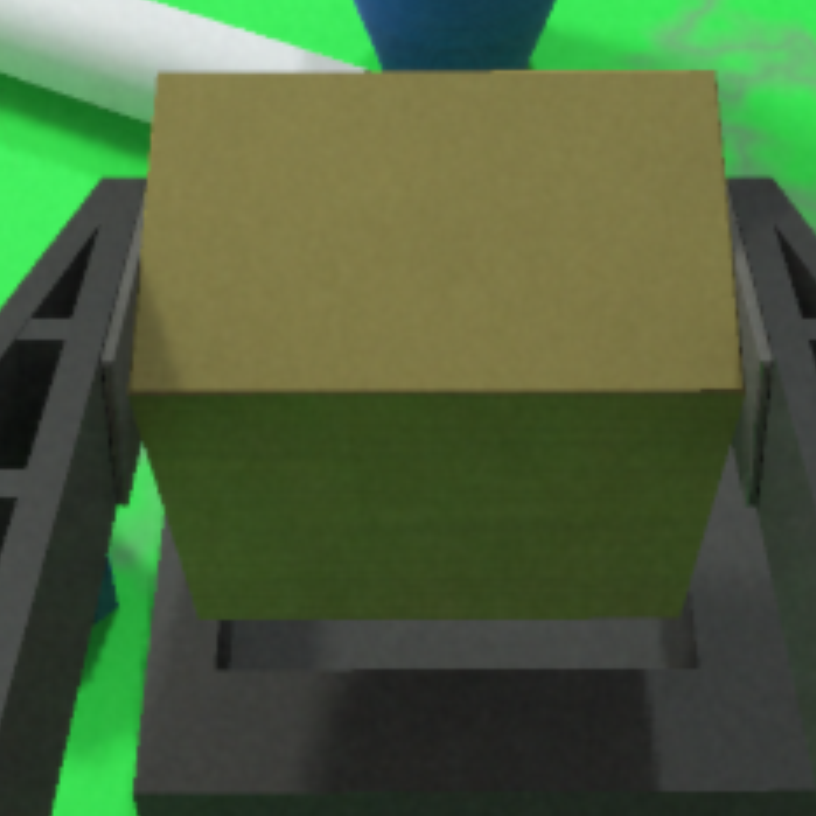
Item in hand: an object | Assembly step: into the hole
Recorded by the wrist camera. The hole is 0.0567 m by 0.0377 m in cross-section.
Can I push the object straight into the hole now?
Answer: No. Swing the object's rear end 13° away from the camera, pivoting on its bottom. Shift the object 2.0 mm right and 3.9 mm away from the camera. Then slide it straight in.
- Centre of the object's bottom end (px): (438, 477)
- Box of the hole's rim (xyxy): [214, 415, 699, 670]
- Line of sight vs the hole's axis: 35°
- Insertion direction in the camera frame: [0.00, 0.69, 0.72]
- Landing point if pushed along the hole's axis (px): (438, 562)
